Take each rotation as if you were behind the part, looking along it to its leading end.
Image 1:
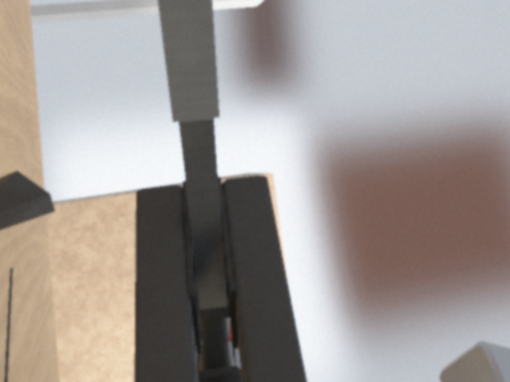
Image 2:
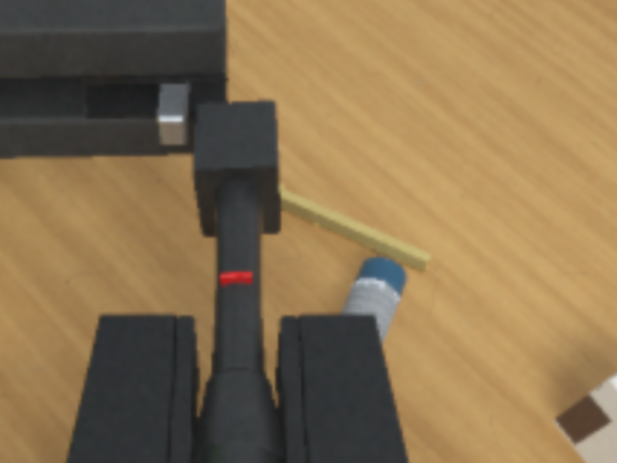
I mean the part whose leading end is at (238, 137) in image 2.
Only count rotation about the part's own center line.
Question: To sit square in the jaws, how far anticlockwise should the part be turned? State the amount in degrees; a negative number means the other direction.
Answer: -4
